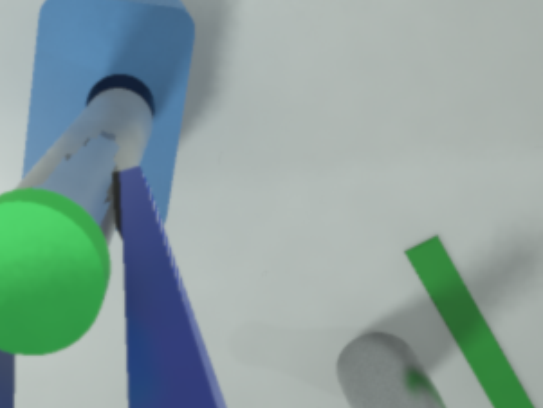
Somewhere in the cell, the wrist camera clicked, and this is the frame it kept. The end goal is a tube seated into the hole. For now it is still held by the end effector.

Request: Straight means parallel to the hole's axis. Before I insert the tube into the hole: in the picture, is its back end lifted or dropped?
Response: Lifted

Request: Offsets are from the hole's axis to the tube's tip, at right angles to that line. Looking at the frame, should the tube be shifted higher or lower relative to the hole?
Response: Higher

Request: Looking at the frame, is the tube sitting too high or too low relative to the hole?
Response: Too low

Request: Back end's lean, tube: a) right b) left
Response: b
